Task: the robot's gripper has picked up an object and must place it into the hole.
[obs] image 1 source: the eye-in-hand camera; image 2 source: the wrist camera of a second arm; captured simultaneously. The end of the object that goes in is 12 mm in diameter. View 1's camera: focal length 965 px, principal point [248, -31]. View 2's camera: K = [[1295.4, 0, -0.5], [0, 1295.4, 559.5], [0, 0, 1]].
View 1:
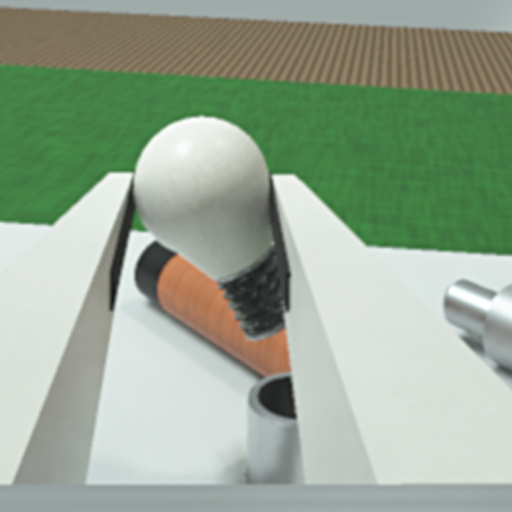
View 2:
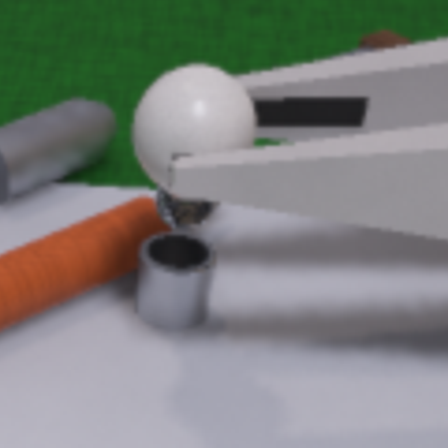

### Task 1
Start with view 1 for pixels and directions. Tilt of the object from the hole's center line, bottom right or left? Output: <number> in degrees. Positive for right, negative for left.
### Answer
30
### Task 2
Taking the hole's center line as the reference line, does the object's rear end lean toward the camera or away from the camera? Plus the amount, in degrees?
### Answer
3° away
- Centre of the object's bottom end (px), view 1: [276, 320]
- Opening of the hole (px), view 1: [297, 397]
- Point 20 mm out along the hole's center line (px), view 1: [300, 283]
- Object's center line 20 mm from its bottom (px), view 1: [218, 216]
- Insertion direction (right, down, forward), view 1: [-0.03, 0.99, 0.11]
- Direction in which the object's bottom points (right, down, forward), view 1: [0.48, 0.88, 0.02]
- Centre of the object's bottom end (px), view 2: [183, 204]
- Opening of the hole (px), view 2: [178, 251]
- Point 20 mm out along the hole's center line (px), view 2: [188, 164]
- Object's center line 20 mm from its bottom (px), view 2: [191, 149]
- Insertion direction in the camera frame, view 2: [-0.01, 0.72, 0.70]
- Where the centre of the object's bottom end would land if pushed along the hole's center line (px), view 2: [176, 261]
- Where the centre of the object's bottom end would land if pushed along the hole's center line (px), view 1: [274, 394]
